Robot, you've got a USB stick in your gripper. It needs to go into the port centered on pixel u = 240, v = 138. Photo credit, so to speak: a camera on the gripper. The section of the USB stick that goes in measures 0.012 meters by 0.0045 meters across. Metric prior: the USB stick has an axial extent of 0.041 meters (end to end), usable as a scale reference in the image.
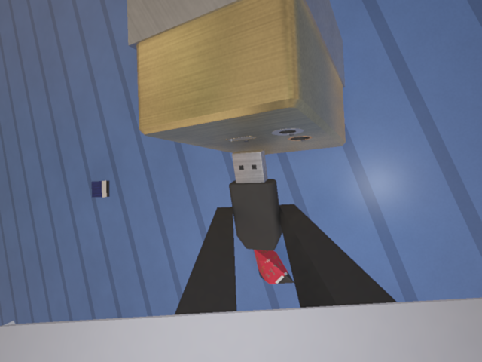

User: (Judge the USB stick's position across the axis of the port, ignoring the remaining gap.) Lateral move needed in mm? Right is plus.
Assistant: -2.8 mm

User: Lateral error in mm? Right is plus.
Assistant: 2.8 mm

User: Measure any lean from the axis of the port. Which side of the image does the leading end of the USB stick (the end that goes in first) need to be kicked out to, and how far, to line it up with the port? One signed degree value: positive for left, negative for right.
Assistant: -5°

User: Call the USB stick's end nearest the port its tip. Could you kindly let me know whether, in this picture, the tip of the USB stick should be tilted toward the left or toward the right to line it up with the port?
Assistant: The tip should be tilted toward the right.

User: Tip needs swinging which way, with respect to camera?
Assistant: Away from the camera.

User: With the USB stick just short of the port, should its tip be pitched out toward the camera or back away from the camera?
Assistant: Back away from the camera

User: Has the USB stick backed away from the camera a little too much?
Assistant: No

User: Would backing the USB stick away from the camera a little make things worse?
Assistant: No
